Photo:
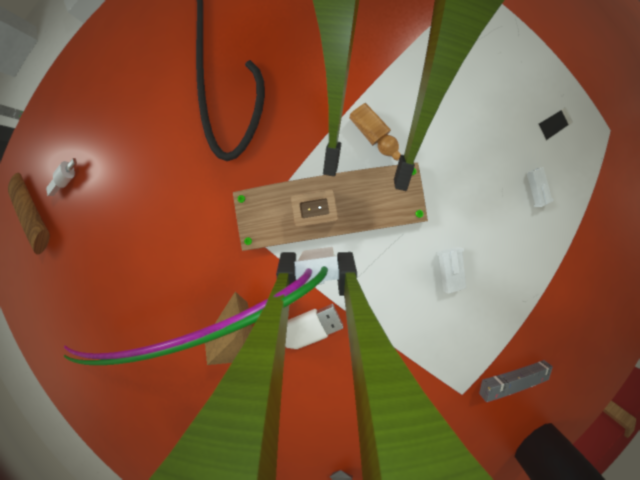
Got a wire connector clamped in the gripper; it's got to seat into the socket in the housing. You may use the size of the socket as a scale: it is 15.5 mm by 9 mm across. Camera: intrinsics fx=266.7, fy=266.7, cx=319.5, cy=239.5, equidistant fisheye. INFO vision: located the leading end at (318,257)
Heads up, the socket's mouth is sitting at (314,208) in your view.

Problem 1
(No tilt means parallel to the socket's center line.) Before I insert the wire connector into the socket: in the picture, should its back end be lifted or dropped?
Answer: Lifted
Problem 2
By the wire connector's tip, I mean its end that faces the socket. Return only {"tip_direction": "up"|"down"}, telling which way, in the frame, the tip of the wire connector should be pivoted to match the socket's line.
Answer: {"tip_direction": "down"}
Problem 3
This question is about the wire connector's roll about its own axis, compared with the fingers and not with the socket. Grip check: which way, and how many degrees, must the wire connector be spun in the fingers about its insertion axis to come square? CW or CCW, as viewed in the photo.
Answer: CW 8°
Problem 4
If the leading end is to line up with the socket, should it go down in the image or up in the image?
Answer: up
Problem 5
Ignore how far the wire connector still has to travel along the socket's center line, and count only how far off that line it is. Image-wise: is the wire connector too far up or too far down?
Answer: Too far down
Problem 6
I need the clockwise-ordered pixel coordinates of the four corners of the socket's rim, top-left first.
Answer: (298,202), (327,197), (329,214), (301,218)
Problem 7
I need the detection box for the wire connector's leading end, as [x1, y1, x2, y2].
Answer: [302, 246, 335, 267]
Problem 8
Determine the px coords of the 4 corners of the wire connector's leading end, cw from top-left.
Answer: (302,250), (333,246), (335,263), (305,267)
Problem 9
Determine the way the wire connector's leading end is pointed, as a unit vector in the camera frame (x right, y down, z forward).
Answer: [0.03, -0.12, 0.99]
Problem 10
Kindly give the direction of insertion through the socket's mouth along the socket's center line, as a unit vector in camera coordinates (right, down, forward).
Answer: [0.04, -0.08, 1.00]
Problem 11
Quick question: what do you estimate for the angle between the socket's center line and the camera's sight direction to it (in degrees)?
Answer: 4 degrees
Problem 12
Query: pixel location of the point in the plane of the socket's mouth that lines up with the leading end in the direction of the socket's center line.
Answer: (320,252)
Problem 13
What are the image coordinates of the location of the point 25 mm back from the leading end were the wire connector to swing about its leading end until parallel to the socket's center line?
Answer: (316,266)
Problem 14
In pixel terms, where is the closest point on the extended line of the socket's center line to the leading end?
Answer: (312,206)
